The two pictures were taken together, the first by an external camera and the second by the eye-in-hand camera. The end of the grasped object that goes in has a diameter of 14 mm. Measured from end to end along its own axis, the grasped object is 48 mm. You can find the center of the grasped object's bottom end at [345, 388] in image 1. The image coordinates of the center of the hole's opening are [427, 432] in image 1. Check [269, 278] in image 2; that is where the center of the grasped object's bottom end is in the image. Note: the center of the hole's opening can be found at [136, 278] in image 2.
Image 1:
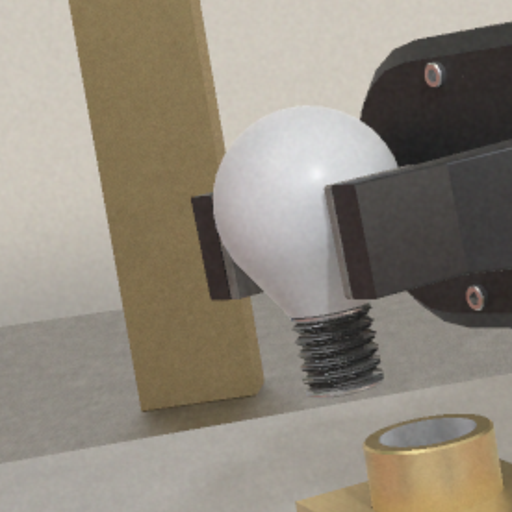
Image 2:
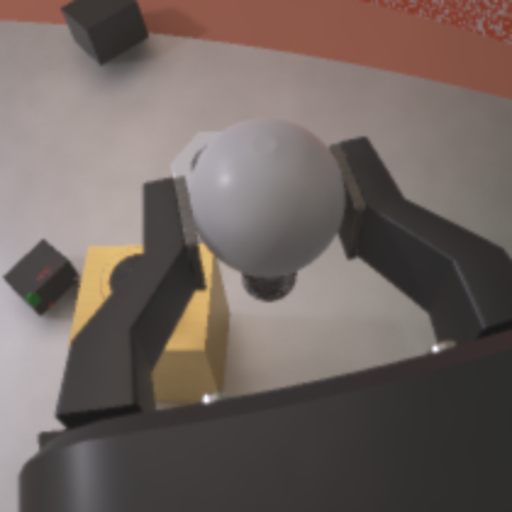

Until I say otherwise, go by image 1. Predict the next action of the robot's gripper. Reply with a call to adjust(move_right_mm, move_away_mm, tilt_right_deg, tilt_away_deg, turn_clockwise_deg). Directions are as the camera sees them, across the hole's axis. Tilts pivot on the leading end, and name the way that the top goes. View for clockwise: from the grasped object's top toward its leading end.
adjust(11.8, -32.5, 2, -2, 0)
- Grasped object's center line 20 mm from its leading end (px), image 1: [323, 272]
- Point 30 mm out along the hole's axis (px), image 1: [396, 238]
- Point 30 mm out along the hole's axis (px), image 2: [104, 211]
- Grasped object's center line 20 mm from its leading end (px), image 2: [268, 232]
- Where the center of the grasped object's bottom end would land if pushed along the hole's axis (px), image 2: [269, 281]
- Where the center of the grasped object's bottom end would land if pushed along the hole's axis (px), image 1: [346, 397]

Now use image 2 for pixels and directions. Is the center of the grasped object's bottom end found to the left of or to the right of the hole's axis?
Right

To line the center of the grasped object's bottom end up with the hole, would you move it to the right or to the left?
Left

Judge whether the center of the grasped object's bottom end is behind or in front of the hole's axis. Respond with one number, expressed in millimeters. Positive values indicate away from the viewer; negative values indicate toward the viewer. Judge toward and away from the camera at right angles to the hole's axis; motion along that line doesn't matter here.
-12

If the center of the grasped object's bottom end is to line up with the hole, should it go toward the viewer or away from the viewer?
Away
